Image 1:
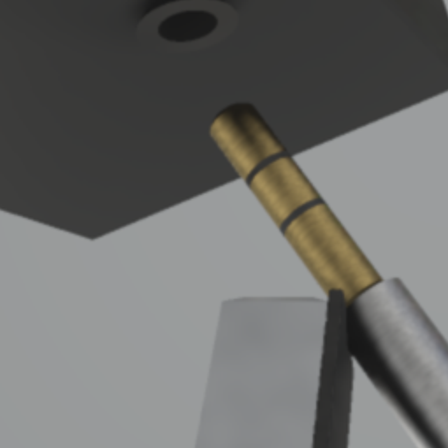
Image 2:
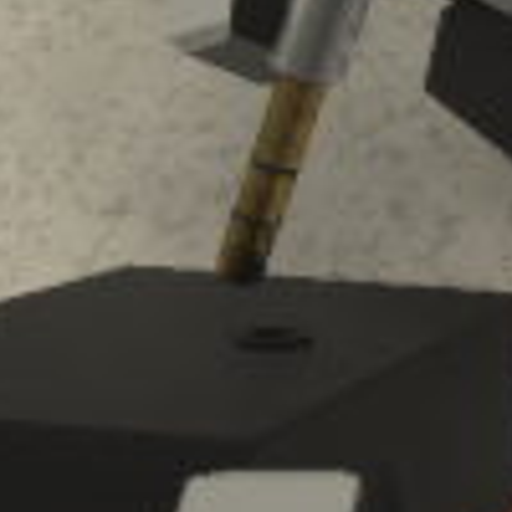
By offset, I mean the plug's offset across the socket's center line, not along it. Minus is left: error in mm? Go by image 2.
-4.9 mm
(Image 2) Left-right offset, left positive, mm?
4.9 mm
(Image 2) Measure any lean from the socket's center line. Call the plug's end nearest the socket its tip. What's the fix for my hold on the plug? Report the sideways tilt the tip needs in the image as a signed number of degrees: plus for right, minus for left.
15.2°
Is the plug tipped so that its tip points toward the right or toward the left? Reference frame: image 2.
Its tip points toward the left.
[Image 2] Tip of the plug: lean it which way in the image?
Right
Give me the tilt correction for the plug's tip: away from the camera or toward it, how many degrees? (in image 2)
Toward the camera, 14.6°
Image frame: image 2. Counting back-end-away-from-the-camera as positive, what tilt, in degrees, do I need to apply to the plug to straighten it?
14.6 degrees
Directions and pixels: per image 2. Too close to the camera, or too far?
Too close.
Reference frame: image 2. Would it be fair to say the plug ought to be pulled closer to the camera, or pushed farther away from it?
pushed
